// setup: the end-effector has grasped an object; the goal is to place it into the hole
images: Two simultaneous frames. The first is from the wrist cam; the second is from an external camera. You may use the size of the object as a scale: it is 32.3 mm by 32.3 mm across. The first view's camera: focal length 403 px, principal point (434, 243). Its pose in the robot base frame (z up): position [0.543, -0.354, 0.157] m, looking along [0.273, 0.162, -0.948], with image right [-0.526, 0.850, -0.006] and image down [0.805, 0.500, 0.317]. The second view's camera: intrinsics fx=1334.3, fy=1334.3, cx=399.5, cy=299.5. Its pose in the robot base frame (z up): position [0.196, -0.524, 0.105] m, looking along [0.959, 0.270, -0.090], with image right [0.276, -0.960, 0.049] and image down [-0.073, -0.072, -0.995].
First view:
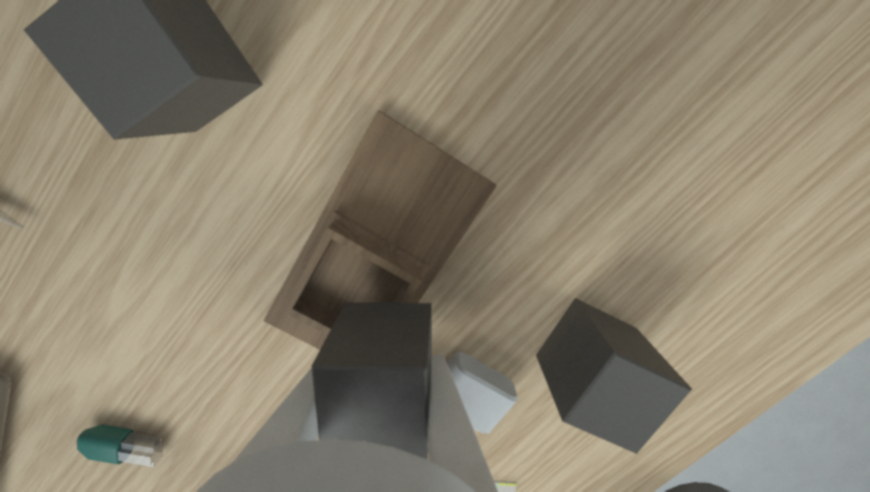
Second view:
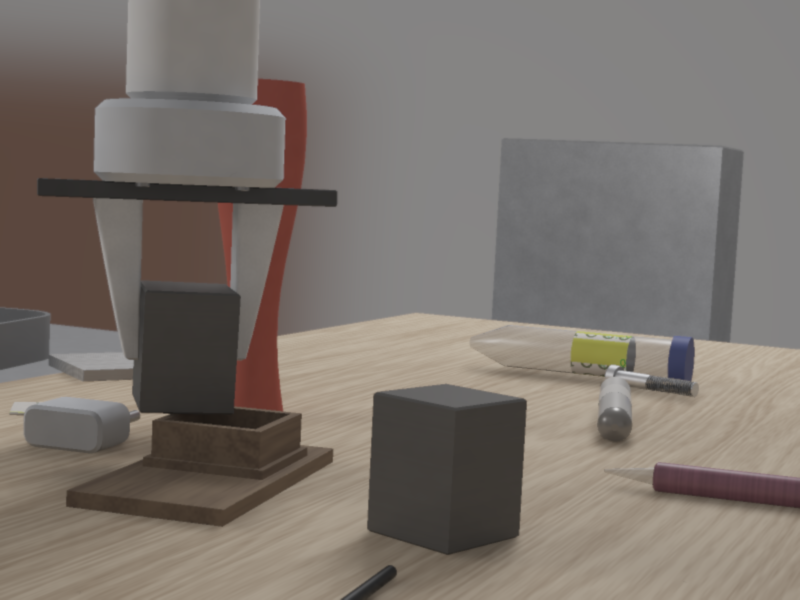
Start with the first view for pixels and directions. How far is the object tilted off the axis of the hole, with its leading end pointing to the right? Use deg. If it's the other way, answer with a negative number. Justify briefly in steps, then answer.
Leading end at (390, 339)
30 mm back along its center line: (377, 389)
If it were straight, that would be at (379, 391)
The difference has a component of 2.2 px to the left
At about 3.16 px/mm, that's 2.2 / 3.16 = 0.7 mm
Its back end leans asin(0.7 / 30) = 1° that way, so its leading end points to the right
Answer: 1
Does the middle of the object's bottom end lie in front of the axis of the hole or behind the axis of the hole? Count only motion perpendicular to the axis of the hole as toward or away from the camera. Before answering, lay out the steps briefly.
The first view: leading end at (390, 339), hole at (350, 296)
The second view: leading end at (181, 405), hole at (229, 416)
Let g be the gap along the axis, d the offset away from the first view's camera, and s the offset to the right in the first view
s ≈ 19.3 mm
In the first view it looks 9.2 mm out along the axis: 0.48 g + 0.87 d - 0.11 s = 9.2
In the second view it looks 3.6 mm out along the axis: 0.98 g + 0.18 d + 0.03 s = 3.6
Solving: g = 0.8 mm, d = 12.6 mm
Answer: Behind
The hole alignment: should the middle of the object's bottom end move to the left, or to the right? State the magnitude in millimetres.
19.3 mm left
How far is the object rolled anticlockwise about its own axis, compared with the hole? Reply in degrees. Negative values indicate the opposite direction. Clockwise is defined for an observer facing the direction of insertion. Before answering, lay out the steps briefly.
Across its leading end, its midline runs from (350, 339) to (429, 340)
Matched to the hole, that would run from (355, 320) to (424, 358)
So it's rolled about 32° anticlockwise
Answer: 32
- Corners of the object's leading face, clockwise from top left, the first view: (348, 302), (429, 303), (430, 374), (352, 373)
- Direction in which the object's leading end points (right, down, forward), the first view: [0.02, -0.30, 0.95]
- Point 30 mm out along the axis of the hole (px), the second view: (232, 330)
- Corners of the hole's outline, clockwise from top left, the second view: (164, 419), (205, 405), (291, 413), (255, 429)
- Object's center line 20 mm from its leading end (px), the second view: (184, 349)
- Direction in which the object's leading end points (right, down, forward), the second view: [-0.07, 0.99, 0.11]
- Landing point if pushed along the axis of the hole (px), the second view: (181, 407)
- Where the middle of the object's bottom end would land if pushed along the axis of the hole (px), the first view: (390, 338)
